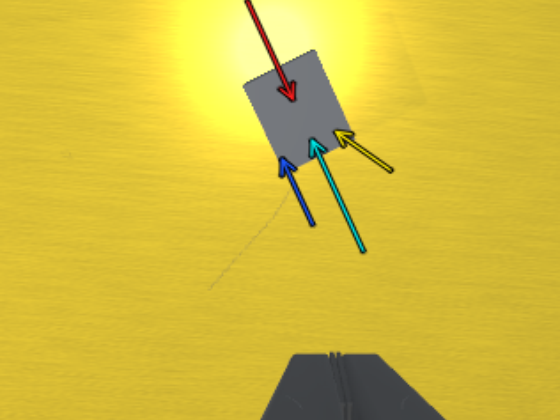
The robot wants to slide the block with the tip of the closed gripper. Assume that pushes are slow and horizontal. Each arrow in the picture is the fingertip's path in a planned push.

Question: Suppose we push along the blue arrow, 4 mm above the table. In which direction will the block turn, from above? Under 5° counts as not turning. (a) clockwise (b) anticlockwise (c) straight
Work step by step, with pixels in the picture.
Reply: The push goes from (312, 224) to (282, 159).
In the picture, it goes mostly up.
The center of mass is at (298, 111).
The push's line passes left of the center of mass.
Pushing up, left of the center of mass, turns it clockwise.
Answer: a
